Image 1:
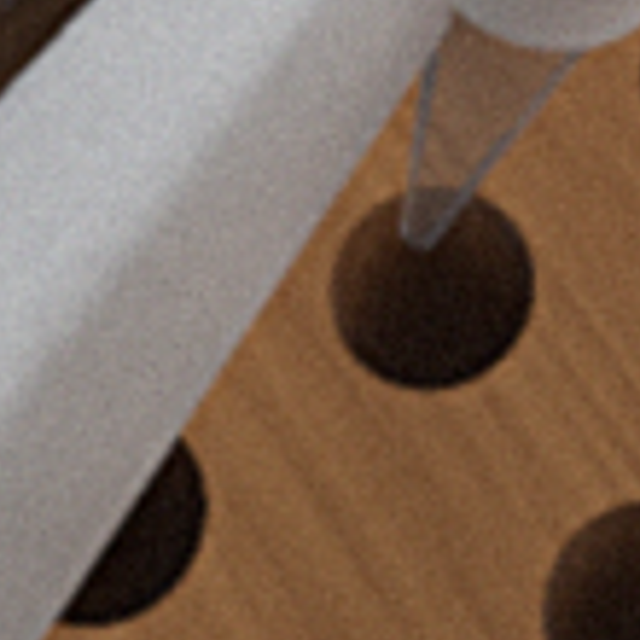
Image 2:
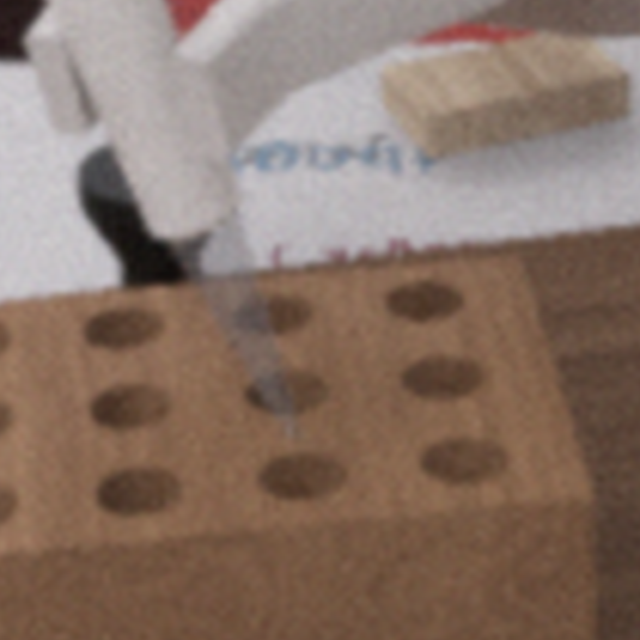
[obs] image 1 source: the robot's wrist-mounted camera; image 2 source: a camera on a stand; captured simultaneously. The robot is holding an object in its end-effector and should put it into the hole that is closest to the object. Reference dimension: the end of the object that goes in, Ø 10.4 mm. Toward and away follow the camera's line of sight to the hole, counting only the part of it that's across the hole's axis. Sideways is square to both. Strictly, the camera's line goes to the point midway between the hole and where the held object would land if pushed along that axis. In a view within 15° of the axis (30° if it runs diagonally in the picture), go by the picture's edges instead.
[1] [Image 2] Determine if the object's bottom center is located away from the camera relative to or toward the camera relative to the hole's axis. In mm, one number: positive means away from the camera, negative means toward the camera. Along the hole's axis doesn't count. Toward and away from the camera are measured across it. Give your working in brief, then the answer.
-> Image 2: bottom at (295, 436), hole at (301, 476)
Image 1: bottom at (418, 232), hole at (432, 287)
Let g be the gap along the axis, d the offset away from image 2's camera, and s the offset to the right in image 2
s ≈ -0.6 mm
In image 2 it looks 5.5 mm out along the axis: 0.84 g + 0.54 d = 5.5
In image 1 it looks 3.2 mm out along the axis: 0.3 g - 0.94 d - 0.14 s = 3.2
Solving: g = 7.2 mm, d = -1.0 mm
Answer: -1.0
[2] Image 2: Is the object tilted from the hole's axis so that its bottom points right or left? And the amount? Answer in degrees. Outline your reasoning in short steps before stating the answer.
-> Bottom at (295, 436)
50 mm back along its center line: (157, 120)
If it were straight, that would be at (272, 105)
The difference has a component of 115.7 px left
At about 7.73 px/mm, that's 115.7 / 7.73 = 15.0 mm
Its top leans asin(15.0 / 50) = 17° that way, so its bottom points right
Answer: Right, 17°
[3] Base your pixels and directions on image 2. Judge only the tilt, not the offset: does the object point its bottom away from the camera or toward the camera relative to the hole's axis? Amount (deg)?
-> Toward, 3°
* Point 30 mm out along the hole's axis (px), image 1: (367, 121)
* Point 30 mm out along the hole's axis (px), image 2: (289, 288)
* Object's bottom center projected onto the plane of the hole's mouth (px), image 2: (297, 480)
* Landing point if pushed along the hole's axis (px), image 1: (432, 267)
